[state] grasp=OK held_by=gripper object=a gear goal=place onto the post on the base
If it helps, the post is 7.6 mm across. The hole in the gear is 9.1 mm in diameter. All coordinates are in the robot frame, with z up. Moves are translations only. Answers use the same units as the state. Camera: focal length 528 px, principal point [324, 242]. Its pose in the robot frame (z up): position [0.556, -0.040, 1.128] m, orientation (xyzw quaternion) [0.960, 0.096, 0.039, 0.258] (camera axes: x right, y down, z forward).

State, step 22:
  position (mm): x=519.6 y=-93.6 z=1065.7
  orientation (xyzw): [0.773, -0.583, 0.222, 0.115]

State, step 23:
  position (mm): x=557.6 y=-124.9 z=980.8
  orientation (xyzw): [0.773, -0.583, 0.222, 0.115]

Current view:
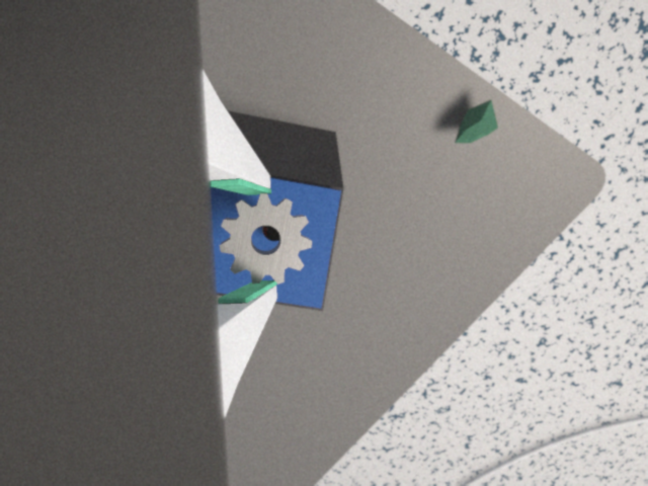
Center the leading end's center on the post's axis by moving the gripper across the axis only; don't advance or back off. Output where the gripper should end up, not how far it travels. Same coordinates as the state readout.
x=560.1 y=-122.5 z=979.5

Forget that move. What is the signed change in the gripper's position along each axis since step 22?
x=38.0 y=-31.3 z=-84.9
